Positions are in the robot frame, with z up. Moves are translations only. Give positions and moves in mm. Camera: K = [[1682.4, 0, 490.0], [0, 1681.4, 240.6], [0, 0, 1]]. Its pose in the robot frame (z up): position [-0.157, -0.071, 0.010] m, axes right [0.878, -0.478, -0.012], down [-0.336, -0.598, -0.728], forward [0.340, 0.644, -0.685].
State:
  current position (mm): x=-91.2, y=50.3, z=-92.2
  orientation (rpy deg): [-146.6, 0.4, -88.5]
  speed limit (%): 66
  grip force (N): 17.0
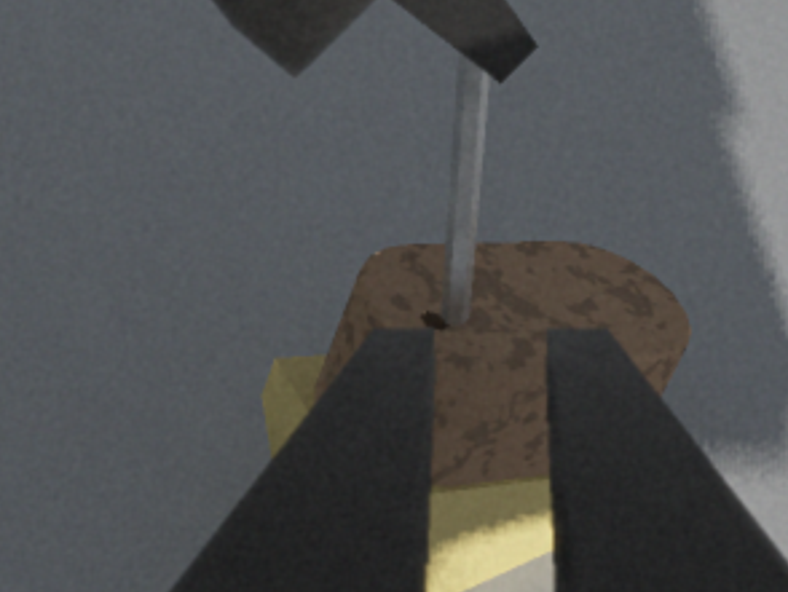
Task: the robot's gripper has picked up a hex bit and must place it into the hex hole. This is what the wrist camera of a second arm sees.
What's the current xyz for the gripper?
x=-91.2, y=50.3, z=-92.2
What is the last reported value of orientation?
[-146.6, 0.4, -88.5]
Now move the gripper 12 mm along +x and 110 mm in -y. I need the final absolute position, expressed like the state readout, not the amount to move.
x=-79.2, y=-59.7, z=-92.2
